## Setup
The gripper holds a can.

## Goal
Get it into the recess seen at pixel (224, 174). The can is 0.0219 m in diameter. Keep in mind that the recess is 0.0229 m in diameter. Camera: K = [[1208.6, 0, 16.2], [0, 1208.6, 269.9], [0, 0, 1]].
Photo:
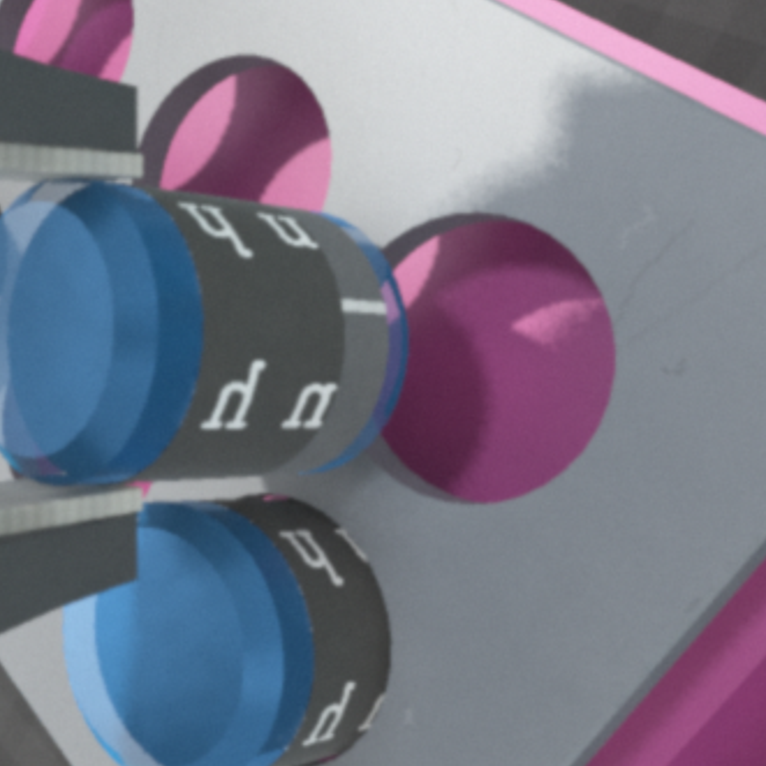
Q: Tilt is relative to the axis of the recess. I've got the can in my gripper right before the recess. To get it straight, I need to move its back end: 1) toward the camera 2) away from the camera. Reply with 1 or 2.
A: 1
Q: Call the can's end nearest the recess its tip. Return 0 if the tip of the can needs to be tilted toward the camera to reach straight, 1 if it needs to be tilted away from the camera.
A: 1
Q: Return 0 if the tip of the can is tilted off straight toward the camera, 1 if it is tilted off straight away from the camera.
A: 0
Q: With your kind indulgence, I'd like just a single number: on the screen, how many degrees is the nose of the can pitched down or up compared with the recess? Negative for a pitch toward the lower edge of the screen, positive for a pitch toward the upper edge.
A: +4°
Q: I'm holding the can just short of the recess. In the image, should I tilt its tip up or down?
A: Down
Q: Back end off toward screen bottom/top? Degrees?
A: Toward screen bottom, 4°
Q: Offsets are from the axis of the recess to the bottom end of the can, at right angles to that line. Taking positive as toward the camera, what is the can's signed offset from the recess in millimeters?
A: +15.0 mm
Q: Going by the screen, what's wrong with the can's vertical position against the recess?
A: It's low
